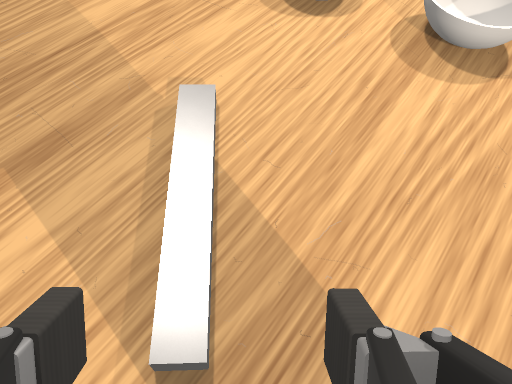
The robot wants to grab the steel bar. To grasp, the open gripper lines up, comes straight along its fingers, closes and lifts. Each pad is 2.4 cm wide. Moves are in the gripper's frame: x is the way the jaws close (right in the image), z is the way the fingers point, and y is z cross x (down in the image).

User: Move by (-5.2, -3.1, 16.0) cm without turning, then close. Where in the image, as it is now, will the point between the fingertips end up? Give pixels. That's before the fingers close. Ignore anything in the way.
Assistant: (152, 171)

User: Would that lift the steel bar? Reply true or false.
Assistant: false
